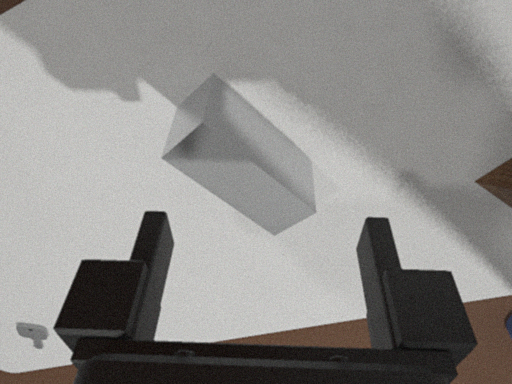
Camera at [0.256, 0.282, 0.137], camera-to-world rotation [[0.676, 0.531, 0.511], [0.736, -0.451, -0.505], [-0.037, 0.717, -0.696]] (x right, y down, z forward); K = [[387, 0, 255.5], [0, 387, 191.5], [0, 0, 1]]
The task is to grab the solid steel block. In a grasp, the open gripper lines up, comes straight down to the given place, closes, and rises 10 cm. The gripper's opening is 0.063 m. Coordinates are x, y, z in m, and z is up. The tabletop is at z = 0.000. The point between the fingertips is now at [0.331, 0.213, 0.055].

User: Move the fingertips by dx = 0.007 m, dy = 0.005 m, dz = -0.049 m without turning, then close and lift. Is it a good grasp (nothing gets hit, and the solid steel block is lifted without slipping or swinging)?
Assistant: No.

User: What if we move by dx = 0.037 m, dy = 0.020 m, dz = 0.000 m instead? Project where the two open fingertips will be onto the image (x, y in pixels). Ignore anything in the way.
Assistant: [287, 253] and [465, 258]

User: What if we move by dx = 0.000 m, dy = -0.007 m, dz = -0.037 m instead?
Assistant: [178, 163] and [331, 167]

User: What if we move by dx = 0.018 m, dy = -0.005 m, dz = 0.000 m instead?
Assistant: [202, 254] and [375, 259]

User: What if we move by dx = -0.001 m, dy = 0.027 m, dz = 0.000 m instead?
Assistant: [224, 188] and [436, 193]

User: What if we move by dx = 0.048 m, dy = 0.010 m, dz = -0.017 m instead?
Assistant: [284, 242] and [436, 246]

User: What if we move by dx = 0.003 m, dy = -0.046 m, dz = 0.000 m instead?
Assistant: [105, 276] and [263, 281]

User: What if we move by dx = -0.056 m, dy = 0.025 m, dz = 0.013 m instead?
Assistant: [24, 93] and [329, 99]
